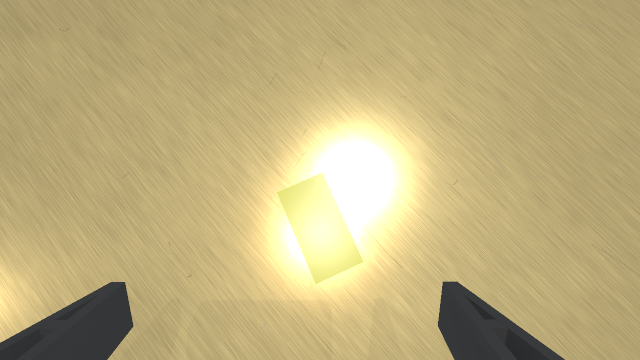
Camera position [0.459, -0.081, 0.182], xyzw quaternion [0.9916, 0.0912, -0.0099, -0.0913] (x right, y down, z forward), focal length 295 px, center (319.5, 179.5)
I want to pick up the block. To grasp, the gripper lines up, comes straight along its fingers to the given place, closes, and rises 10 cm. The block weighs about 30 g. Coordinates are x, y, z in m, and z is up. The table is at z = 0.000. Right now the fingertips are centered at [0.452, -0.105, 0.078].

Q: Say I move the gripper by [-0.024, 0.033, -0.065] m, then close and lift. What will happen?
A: It's held firmly, and lifts cleanly.
